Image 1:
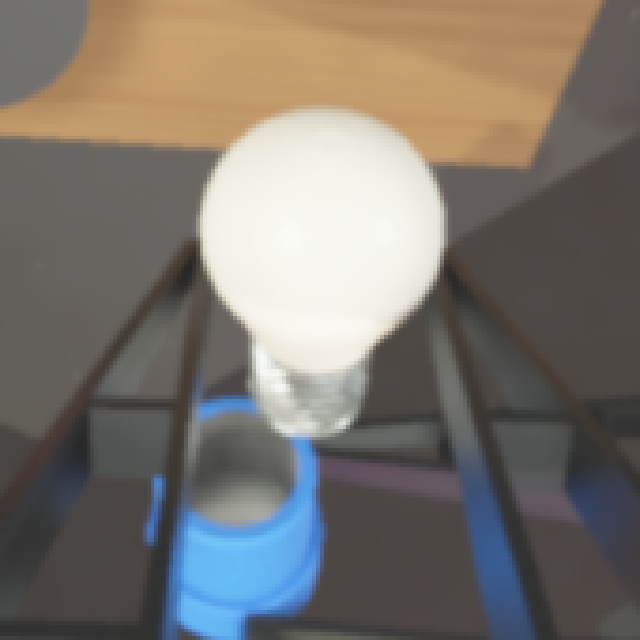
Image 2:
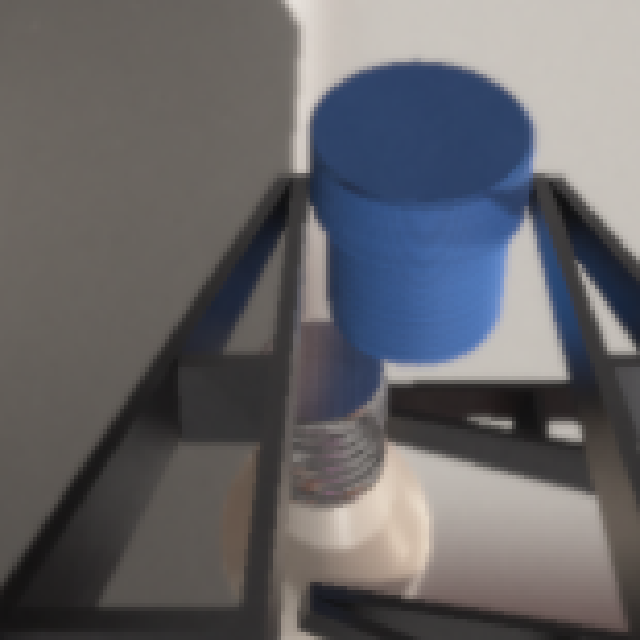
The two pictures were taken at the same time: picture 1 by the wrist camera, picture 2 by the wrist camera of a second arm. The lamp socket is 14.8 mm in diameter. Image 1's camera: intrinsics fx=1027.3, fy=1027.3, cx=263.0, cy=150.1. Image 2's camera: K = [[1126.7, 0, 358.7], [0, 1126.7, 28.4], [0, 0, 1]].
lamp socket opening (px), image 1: (235, 465)
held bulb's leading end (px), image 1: (306, 389)
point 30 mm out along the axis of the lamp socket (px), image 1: (236, 307)
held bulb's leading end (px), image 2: (321, 367)
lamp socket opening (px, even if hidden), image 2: (413, 297)
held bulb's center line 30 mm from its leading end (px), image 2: (325, 533)
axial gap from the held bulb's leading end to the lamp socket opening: 1.3 mm
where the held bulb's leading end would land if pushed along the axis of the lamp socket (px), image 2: (321, 359)
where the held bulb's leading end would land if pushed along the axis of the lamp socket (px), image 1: (306, 395)
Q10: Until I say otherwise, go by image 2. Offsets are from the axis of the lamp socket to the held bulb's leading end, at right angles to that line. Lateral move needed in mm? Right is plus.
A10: 9.7 mm
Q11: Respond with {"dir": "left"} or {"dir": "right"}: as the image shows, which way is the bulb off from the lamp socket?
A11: {"dir": "left"}
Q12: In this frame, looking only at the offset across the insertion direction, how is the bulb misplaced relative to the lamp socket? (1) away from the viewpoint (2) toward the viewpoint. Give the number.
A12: 2
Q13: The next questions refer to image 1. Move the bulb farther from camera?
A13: No
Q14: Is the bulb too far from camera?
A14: Yes
